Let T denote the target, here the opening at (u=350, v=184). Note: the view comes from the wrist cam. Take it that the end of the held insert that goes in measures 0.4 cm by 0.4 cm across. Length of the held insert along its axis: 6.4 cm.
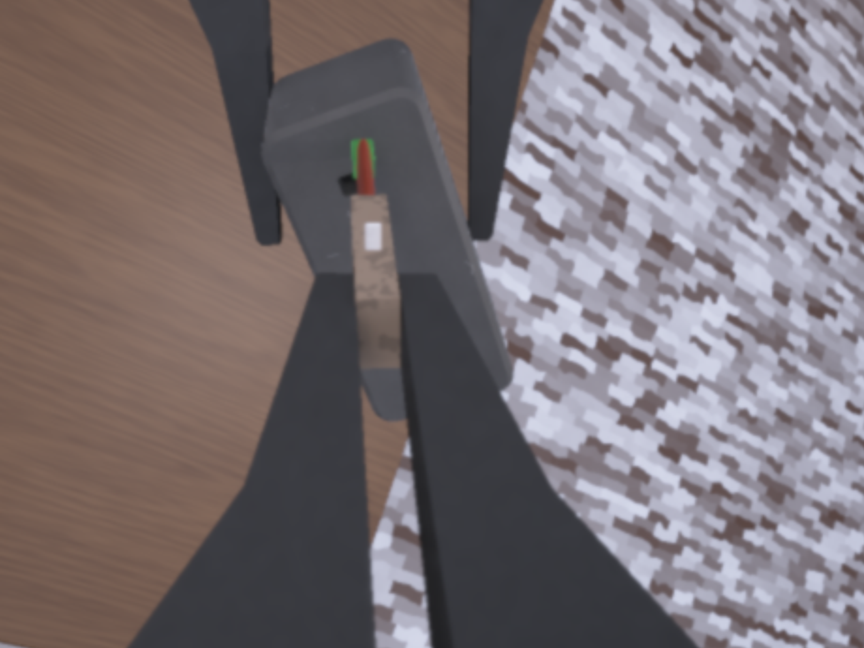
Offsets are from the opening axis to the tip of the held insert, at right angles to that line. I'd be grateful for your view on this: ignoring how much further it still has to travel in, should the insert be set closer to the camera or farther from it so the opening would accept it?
farther

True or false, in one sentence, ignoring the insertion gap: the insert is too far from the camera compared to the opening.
False, it is not too far from the camera.

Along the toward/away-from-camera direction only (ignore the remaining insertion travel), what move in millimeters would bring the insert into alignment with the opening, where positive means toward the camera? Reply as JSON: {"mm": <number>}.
{"mm": -8}

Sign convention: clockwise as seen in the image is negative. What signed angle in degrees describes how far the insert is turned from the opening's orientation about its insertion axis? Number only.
-18

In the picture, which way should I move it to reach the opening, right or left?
left
